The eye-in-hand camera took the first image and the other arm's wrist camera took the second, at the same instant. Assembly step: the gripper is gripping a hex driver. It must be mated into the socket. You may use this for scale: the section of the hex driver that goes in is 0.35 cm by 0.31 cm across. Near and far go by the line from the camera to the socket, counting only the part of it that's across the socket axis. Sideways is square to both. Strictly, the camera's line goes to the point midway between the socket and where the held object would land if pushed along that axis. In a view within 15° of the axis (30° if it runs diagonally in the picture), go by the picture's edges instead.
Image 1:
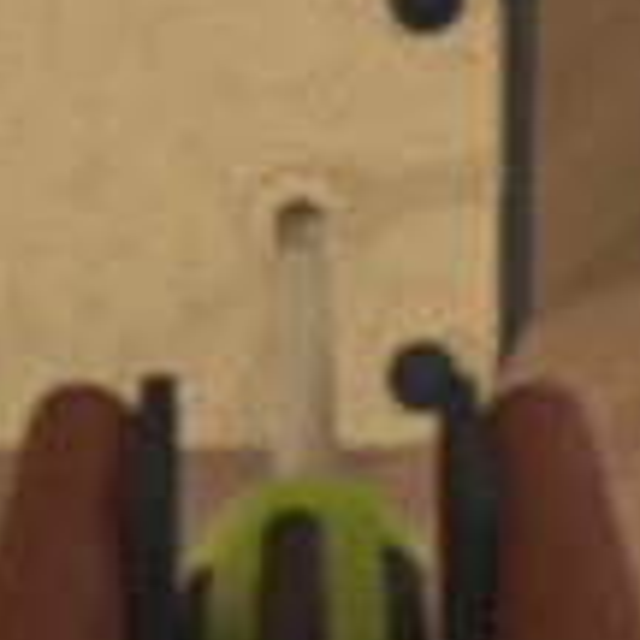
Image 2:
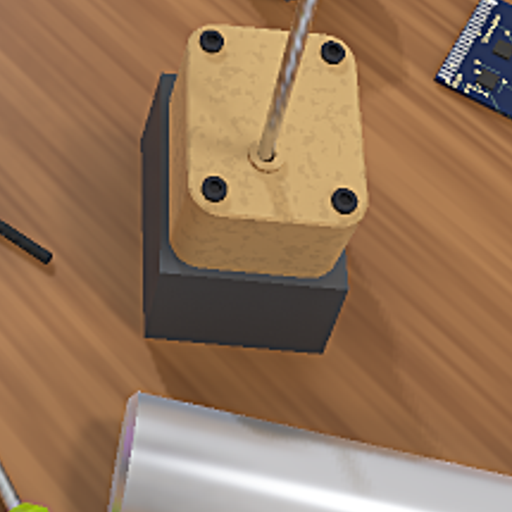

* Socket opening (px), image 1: (298, 224)
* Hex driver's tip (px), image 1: (308, 237)
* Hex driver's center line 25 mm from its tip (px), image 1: (308, 332)
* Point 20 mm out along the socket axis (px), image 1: (302, 277)
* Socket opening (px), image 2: (267, 153)
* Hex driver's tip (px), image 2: (265, 153)
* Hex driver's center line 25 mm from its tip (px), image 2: (281, 94)
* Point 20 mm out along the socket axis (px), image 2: (286, 109)
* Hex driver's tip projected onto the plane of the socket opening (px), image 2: (263, 156)
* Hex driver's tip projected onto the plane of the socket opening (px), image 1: (307, 234)
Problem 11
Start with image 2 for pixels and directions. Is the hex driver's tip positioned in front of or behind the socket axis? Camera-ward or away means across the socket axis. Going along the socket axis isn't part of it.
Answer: In front
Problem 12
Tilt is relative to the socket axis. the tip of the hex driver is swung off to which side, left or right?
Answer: right
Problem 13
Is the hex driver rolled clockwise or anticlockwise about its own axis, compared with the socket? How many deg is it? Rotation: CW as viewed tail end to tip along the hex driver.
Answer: Hard to tell from this view: probably between 14° clockwise and 15° anticlockwise. A closer look or another angle would help.
